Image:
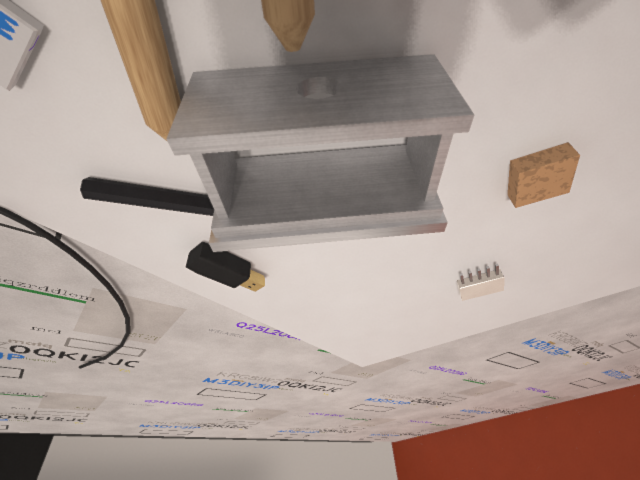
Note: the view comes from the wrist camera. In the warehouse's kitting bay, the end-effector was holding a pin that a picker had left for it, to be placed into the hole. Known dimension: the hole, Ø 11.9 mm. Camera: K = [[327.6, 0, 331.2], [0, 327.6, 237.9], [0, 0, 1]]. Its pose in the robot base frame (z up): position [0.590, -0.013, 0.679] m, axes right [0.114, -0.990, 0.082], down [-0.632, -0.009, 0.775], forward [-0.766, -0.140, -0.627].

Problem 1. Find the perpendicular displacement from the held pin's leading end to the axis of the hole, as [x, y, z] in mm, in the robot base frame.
[0.8, -5.4, -0.5]

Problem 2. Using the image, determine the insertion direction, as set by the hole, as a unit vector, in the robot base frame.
[-0.99, -0.15, 0.00]

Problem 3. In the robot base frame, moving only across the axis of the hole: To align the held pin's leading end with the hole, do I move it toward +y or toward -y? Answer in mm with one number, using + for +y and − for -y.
-5.4

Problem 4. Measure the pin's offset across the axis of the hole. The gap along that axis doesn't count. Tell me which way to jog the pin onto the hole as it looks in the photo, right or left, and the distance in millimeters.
Right, 5.5 millimeters

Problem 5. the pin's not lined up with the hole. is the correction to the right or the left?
to the right

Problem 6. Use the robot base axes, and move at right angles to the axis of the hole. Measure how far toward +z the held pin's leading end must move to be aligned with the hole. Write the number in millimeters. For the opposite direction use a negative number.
-0.5

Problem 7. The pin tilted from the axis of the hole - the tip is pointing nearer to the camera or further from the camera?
Nearer

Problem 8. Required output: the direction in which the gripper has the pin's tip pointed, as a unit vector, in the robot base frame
[-0.99, -0.14, 0.09]

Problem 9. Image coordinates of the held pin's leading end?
[293, 49]

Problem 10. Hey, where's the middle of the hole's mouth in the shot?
[318, 87]

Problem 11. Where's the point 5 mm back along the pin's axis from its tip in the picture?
[290, 25]

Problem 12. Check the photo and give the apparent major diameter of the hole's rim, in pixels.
44 px

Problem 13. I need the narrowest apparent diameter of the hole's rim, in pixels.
22 px

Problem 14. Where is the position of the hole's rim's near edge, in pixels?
[319, 98]

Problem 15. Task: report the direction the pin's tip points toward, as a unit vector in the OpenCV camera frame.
[0.03, 0.70, 0.72]

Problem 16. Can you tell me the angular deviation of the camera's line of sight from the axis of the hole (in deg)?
64°

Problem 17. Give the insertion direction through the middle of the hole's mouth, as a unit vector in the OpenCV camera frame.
[0.04, 0.63, 0.78]

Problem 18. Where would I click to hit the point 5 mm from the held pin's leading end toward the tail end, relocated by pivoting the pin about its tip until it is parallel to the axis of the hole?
[290, 26]

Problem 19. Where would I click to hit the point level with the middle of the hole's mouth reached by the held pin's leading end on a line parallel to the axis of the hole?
[297, 89]
